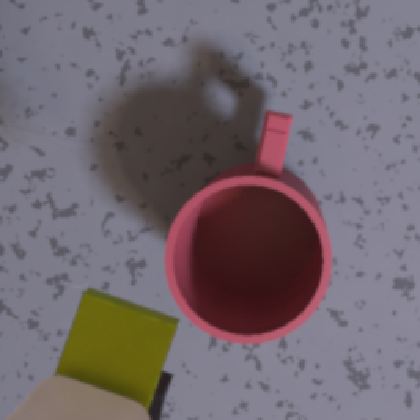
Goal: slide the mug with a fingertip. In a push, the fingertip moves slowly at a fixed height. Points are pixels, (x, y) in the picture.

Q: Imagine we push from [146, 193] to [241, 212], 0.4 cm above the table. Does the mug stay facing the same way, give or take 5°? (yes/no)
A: yes

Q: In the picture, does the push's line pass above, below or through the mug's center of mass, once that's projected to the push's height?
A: Through it

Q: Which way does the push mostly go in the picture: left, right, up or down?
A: right
